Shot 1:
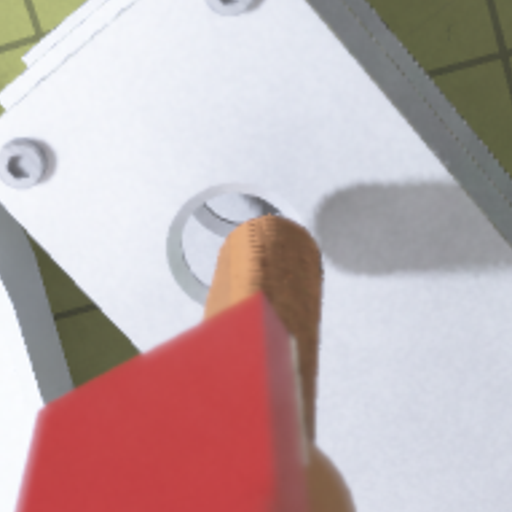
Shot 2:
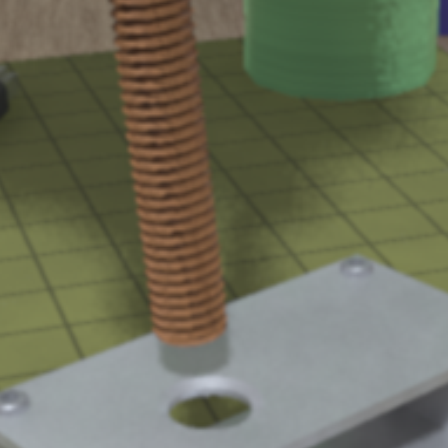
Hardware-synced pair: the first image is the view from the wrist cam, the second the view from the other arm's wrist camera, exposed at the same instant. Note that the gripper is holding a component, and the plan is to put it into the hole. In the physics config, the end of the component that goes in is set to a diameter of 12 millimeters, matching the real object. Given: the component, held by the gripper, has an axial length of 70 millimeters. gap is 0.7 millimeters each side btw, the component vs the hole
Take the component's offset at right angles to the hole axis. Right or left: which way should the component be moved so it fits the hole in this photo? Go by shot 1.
left
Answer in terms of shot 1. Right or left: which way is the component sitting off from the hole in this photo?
right
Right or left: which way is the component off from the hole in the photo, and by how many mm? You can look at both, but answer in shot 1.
Right, 4.0 mm
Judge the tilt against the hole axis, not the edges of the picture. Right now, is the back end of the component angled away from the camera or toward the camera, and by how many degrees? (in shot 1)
Toward the camera, 4.2 degrees
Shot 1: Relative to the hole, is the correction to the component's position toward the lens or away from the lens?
Away from the lens
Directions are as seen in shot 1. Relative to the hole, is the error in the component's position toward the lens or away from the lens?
Toward the lens
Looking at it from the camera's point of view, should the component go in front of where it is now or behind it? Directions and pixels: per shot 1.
behind
